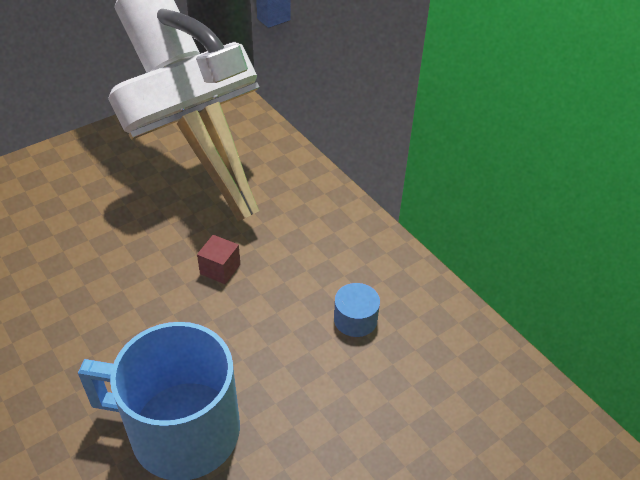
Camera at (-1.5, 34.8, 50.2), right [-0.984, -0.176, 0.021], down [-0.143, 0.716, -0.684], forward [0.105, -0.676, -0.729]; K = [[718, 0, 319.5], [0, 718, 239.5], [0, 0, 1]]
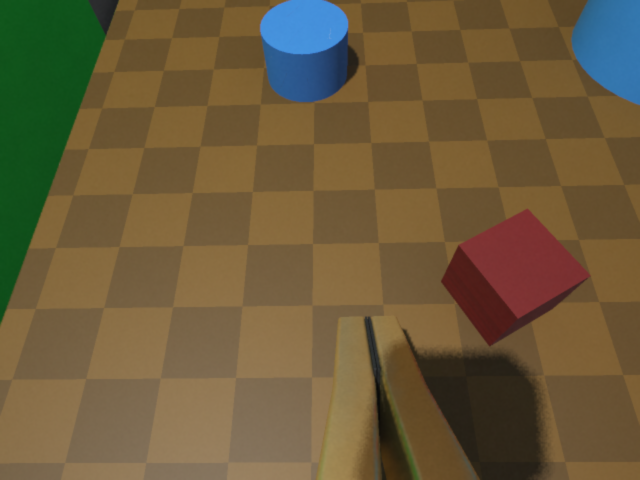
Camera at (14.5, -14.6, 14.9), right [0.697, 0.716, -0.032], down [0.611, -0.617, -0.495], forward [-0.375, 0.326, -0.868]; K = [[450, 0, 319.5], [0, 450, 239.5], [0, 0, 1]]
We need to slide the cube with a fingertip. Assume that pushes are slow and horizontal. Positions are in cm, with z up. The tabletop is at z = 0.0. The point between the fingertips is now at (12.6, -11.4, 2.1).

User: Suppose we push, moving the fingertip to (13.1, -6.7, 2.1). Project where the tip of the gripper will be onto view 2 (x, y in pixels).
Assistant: (480, 257)

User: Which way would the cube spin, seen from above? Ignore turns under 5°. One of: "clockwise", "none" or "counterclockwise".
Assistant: clockwise
